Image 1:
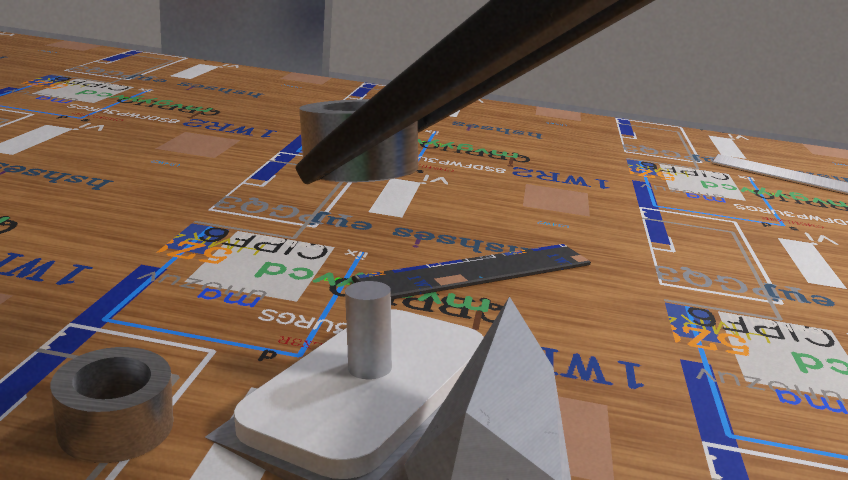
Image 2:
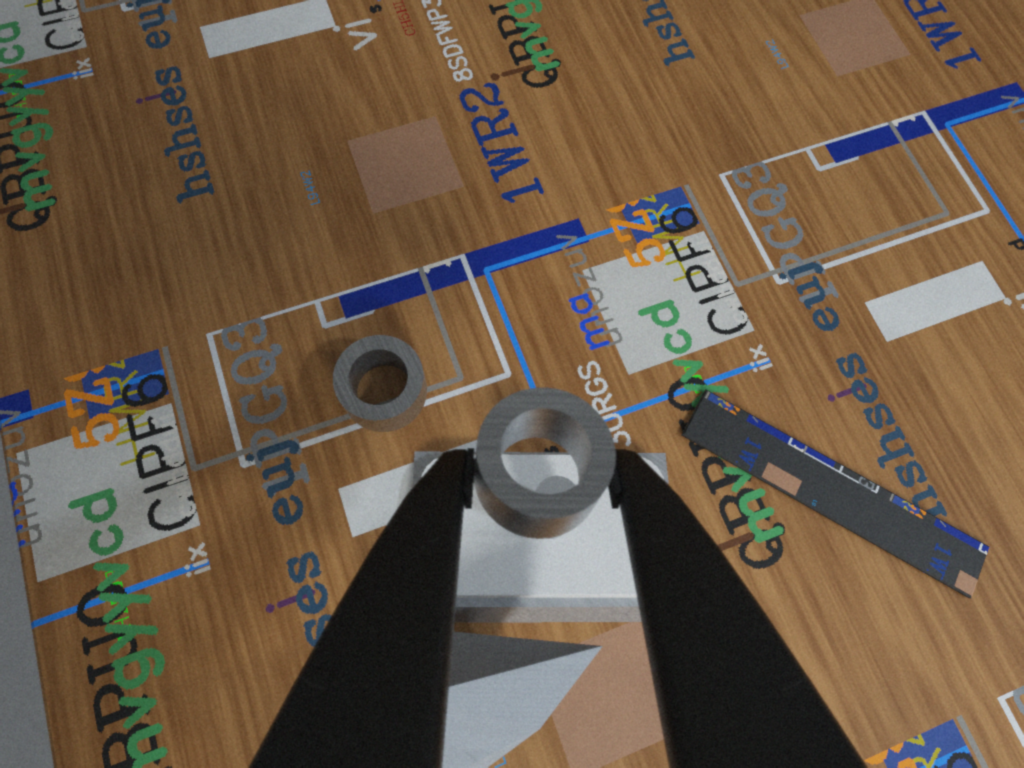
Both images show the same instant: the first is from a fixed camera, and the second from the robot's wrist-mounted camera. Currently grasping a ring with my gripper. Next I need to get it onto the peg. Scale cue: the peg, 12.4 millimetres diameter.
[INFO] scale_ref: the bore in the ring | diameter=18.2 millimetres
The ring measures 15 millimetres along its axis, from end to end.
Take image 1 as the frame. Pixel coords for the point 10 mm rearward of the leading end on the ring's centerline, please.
(359, 128)
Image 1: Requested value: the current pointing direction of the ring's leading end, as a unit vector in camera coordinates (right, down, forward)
[0.02, 0.95, 0.31]
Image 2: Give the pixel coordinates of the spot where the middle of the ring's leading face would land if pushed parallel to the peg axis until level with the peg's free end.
(526, 515)
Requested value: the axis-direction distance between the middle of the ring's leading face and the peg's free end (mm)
36.4
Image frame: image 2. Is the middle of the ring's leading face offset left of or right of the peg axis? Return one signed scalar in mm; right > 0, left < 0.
-8.4
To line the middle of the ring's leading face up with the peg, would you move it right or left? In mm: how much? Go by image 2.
8.4 mm right
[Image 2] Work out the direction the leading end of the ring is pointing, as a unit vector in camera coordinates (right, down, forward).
[-0.09, 0.46, 0.89]
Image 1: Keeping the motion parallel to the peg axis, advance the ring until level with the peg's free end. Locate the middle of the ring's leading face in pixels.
(365, 305)
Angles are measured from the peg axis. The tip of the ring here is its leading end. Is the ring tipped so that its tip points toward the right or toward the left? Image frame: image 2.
Its tip points toward the left.
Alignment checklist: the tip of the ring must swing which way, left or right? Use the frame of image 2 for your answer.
right
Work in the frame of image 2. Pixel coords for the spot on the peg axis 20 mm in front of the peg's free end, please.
(566, 476)
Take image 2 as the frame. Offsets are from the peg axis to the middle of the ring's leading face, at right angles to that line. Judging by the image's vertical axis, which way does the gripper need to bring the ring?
Up
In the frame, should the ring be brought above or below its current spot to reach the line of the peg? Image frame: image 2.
Above
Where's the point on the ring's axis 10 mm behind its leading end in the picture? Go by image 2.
(542, 459)
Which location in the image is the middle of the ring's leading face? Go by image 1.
(361, 170)
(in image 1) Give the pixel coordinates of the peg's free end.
(367, 290)
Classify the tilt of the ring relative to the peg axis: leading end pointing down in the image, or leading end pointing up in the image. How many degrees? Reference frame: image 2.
3 degrees down
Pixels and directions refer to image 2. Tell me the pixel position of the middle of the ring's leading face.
(537, 476)
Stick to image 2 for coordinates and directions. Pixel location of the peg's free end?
(557, 497)
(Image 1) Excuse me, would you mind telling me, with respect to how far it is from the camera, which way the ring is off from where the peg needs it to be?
Too near the camera
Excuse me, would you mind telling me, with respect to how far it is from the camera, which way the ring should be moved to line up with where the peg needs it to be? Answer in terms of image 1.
Farther from the camera
